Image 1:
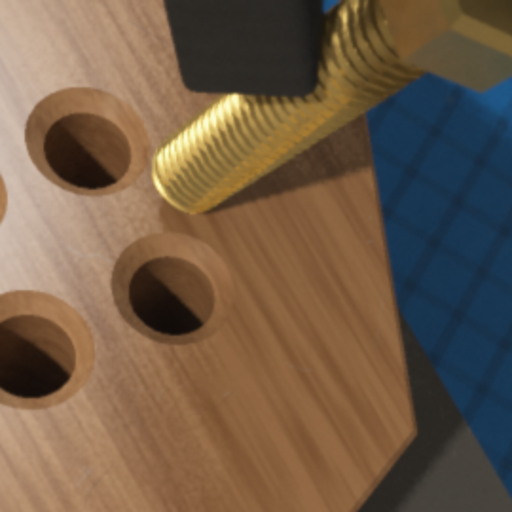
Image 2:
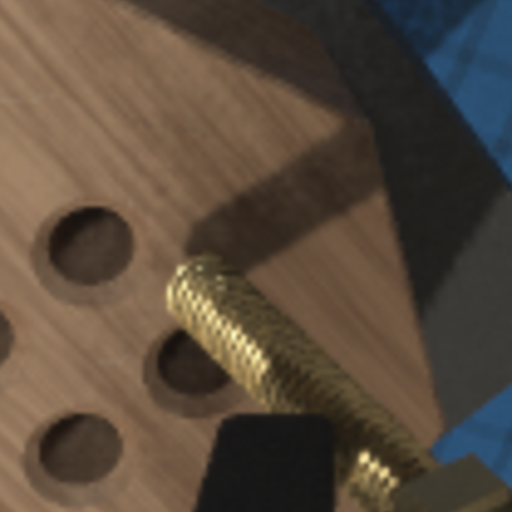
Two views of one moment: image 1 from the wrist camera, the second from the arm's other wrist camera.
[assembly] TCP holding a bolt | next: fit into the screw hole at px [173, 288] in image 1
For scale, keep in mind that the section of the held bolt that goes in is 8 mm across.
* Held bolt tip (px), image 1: (186, 176)
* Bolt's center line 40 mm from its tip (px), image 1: (421, 9)
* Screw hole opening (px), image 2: (201, 367)
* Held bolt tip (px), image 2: (198, 286)
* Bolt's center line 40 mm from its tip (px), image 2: (419, 503)
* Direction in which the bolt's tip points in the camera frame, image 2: [-0.59, -0.45, 0.67]
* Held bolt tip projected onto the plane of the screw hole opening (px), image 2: (194, 273)
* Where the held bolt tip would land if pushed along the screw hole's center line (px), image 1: (183, 191)
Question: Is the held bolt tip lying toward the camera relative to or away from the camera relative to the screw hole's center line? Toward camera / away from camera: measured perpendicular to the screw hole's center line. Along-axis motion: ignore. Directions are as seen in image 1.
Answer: Away
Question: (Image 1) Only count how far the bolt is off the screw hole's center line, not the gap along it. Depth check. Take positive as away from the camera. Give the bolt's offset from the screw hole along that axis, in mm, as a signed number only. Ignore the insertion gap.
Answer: +11.0
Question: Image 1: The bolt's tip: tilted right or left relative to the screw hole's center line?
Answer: Left
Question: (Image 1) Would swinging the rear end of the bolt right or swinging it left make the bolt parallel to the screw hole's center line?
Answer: Left
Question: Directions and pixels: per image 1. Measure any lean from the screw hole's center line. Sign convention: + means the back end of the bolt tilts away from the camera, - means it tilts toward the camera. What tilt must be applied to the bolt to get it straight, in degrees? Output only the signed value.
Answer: +6.5
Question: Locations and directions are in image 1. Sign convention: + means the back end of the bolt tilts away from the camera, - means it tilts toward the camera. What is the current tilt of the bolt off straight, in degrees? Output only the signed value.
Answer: -6.5
